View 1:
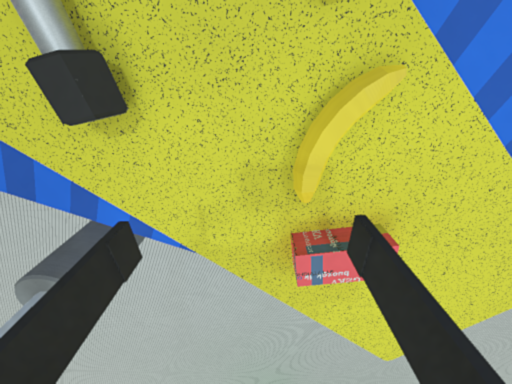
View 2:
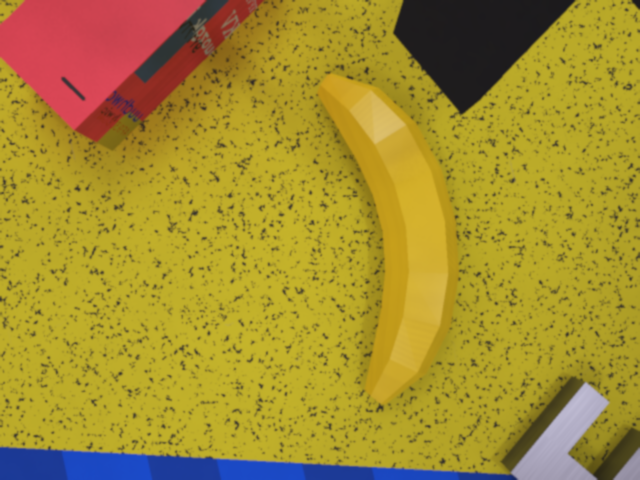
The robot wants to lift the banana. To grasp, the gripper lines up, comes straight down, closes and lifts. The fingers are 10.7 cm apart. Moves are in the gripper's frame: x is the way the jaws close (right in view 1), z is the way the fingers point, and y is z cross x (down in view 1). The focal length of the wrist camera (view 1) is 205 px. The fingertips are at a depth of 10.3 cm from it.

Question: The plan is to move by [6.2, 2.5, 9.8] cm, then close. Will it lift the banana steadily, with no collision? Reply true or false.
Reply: true
